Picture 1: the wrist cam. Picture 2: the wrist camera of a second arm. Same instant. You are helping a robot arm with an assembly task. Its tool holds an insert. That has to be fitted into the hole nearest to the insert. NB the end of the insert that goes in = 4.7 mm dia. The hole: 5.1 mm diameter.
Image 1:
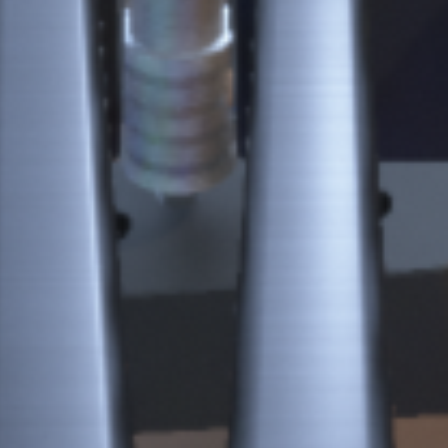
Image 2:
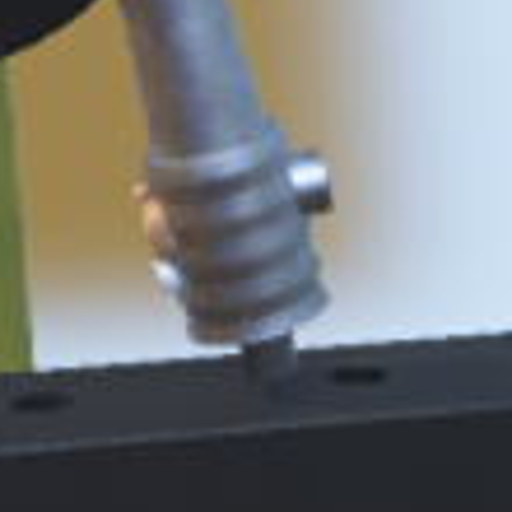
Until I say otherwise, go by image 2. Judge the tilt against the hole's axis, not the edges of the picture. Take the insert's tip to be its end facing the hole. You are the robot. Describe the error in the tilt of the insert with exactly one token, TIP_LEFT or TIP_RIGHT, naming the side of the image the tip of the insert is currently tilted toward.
TIP_RIGHT

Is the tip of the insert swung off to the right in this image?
Yes.

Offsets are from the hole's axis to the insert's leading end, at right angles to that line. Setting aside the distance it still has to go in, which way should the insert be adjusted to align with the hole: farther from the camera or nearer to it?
Farther

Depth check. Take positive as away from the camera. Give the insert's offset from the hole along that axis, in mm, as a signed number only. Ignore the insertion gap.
-3.6

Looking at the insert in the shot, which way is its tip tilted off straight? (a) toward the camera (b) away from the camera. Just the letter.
b

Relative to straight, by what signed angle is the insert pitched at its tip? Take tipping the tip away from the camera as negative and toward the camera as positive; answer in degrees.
-4.0°

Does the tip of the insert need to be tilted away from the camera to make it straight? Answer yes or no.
no

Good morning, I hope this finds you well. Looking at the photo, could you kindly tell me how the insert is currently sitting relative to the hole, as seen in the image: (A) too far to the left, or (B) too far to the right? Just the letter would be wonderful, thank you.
A
